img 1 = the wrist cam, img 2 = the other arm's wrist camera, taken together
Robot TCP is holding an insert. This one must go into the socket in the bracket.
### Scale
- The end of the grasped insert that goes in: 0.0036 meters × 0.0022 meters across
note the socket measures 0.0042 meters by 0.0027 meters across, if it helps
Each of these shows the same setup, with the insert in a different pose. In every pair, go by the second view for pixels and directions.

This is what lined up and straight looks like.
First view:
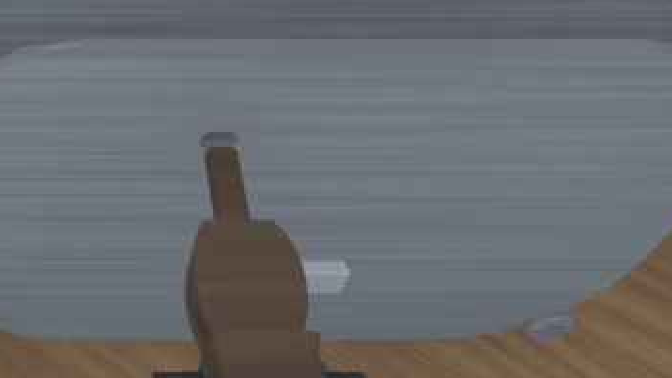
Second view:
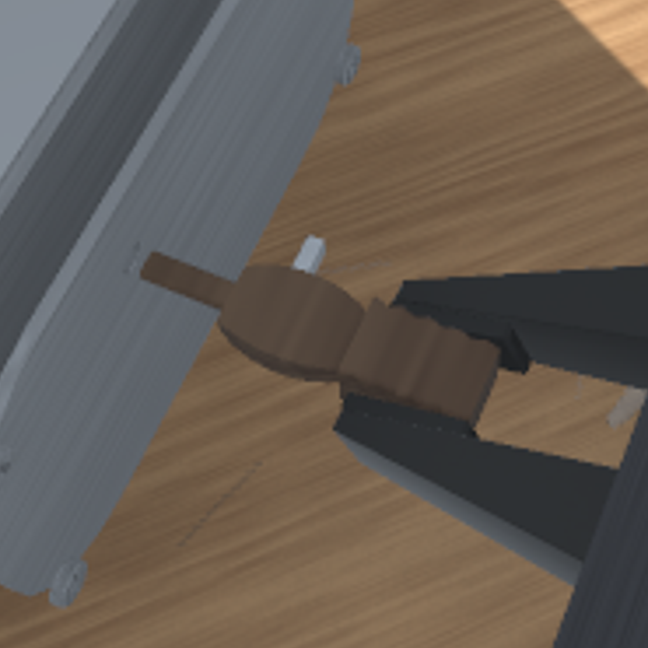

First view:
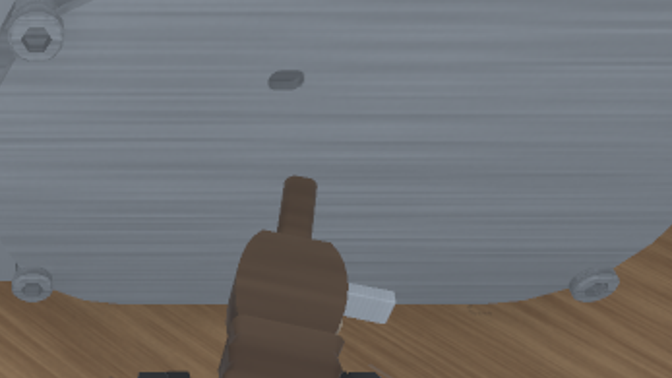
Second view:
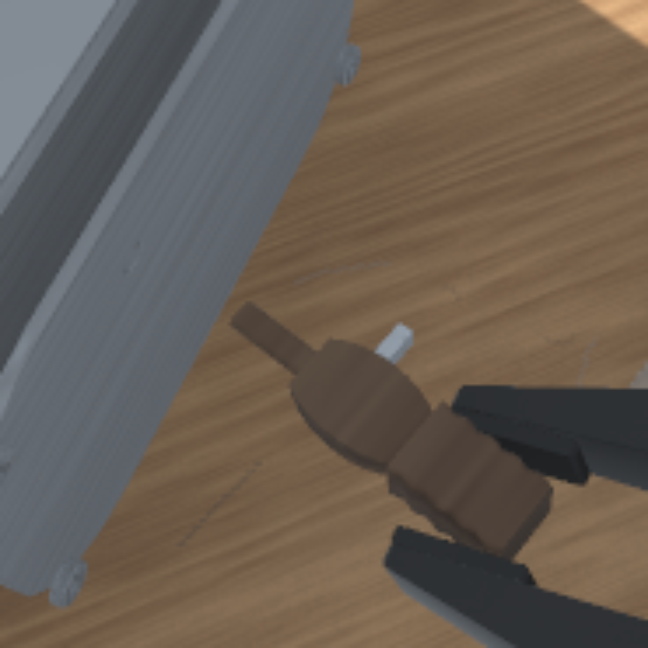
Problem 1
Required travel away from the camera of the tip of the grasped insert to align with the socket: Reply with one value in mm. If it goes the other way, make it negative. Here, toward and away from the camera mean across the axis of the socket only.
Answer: -4
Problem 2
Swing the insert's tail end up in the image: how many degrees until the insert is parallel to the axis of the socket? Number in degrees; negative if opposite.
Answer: 14
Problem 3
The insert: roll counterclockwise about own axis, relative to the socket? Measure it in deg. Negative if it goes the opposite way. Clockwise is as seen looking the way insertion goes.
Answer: 0
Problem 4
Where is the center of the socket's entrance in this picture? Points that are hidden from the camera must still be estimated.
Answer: (132, 258)
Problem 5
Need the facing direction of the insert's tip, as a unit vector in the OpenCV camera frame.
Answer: [-0.78, -0.52, 0.33]
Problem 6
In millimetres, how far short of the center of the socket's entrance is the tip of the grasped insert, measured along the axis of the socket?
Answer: 13 mm

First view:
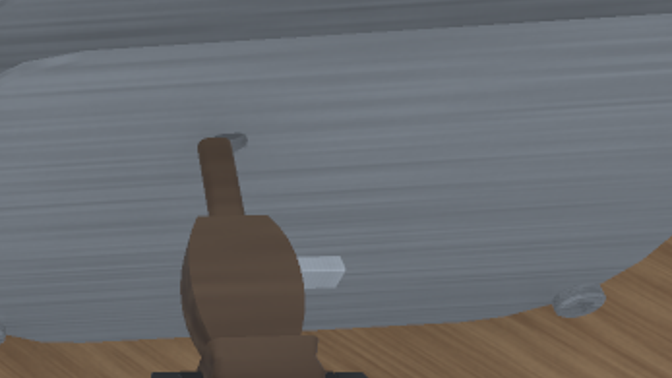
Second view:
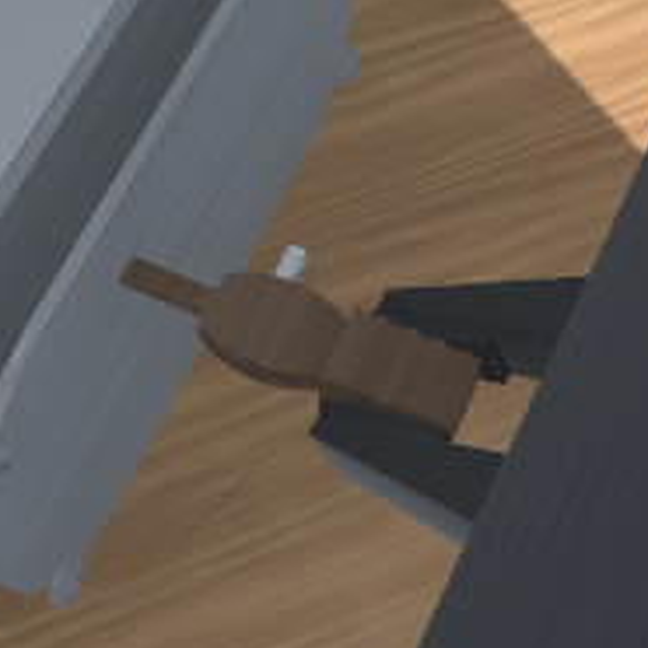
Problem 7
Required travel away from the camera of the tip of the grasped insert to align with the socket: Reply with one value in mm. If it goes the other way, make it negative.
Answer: 1
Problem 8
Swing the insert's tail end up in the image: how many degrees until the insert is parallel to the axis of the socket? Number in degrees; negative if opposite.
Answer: 1
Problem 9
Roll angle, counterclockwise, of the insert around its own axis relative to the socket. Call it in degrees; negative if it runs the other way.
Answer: -3
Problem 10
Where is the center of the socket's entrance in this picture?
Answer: (132, 258)
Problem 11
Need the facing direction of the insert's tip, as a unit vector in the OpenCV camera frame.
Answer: [-0.92, -0.36, 0.14]
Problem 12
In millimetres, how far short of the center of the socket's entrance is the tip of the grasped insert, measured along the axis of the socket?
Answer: 0 mm
